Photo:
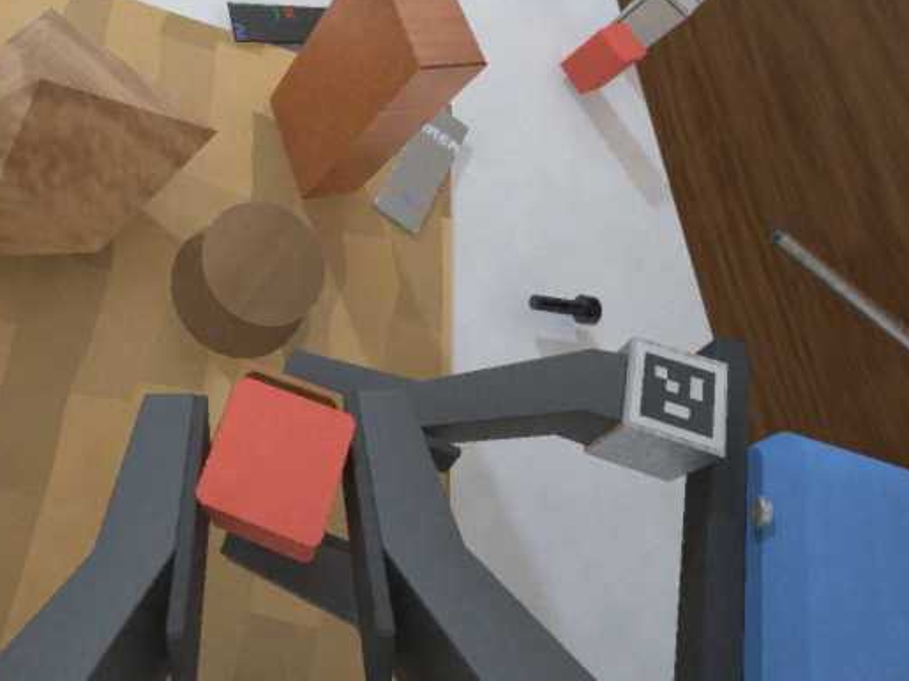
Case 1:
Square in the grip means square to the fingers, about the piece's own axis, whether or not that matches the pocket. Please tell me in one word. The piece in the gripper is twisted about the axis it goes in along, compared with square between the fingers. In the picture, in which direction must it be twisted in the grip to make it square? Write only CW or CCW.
CCW
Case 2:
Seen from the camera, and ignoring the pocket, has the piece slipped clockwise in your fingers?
Yes
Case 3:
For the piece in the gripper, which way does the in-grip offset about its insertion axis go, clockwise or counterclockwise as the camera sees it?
clockwise
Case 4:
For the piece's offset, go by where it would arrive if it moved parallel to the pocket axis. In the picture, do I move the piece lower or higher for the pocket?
Move it higher in the picture.
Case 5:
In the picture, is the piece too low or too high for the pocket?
It's too low in the picture.
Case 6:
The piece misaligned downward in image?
Yes
